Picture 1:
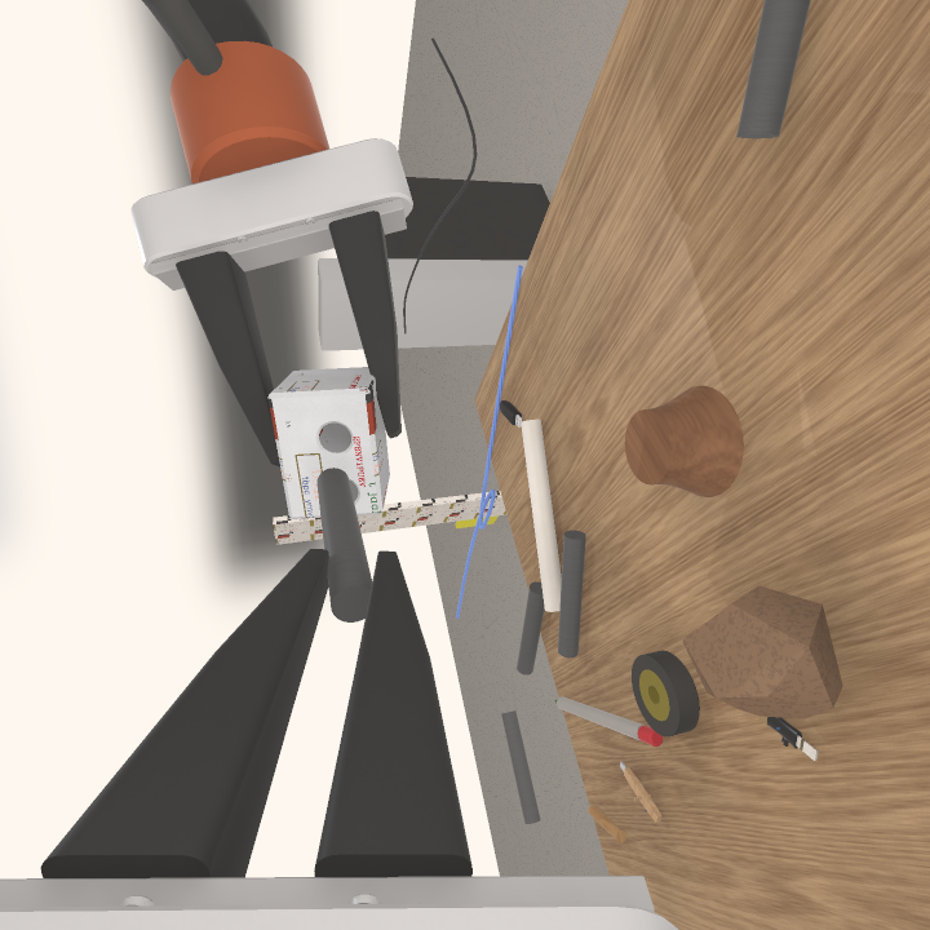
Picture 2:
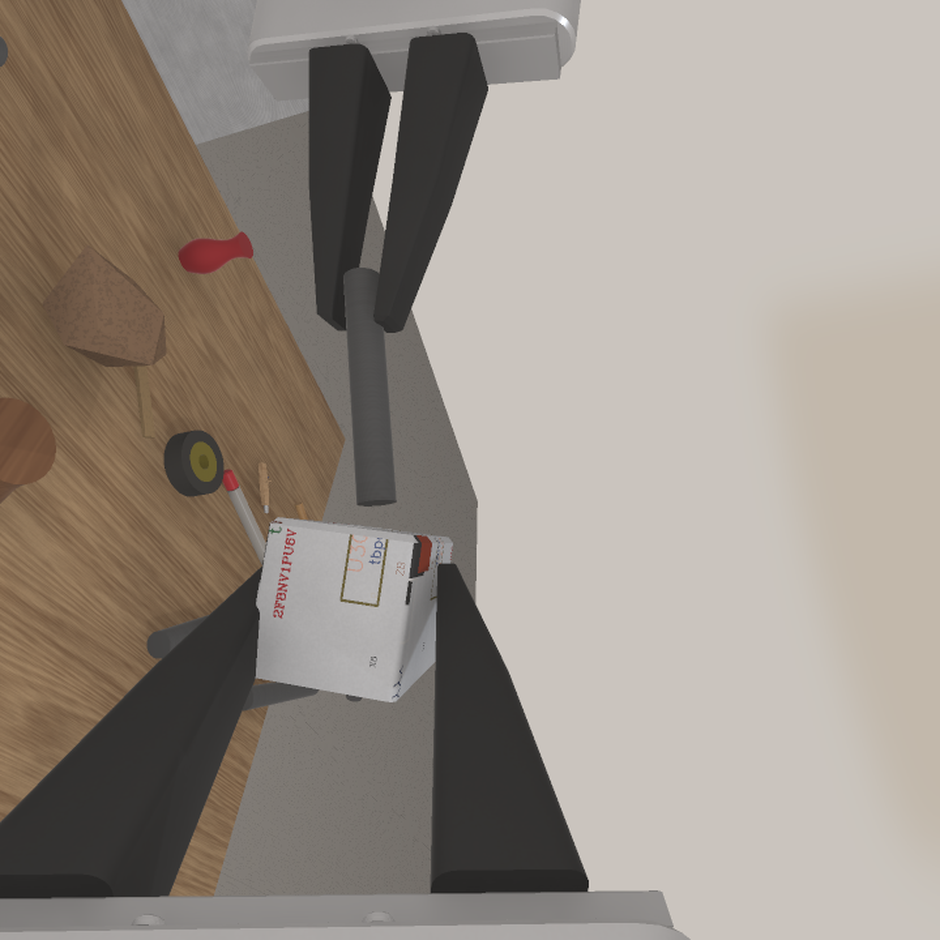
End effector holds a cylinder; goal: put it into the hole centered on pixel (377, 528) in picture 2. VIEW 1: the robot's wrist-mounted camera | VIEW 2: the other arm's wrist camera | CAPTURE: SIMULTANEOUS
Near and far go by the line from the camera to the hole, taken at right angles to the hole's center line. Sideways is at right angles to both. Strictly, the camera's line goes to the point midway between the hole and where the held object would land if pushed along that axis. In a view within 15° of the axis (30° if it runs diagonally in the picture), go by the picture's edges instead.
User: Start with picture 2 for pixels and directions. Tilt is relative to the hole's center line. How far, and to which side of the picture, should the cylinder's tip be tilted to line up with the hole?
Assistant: 12° to the left
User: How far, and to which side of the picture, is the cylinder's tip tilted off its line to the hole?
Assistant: 12° to the right
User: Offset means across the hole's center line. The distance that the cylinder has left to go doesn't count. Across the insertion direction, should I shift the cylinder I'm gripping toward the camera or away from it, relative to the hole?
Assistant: I should shift it away from the camera.
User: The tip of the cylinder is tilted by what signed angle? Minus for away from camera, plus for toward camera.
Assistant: +7°
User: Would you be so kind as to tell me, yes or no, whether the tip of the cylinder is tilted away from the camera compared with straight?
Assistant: No
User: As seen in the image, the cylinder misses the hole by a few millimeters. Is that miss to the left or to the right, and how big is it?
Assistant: To the left, 1.5 mm
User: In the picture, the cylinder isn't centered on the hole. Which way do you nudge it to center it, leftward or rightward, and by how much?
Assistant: Rightward, 1.5 mm
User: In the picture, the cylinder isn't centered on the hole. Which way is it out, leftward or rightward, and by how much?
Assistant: Leftward, 1.5 mm
